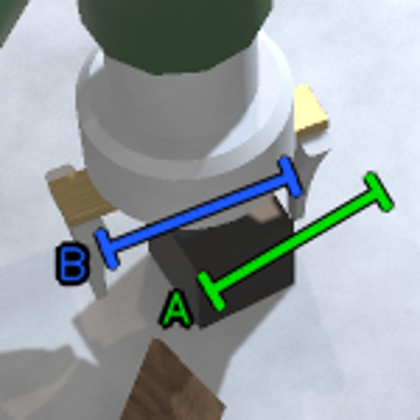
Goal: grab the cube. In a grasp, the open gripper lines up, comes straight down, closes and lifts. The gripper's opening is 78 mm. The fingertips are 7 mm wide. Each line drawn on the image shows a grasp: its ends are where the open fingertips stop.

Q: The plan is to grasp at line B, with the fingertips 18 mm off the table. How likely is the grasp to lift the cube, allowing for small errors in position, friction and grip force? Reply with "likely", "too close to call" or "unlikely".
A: likely
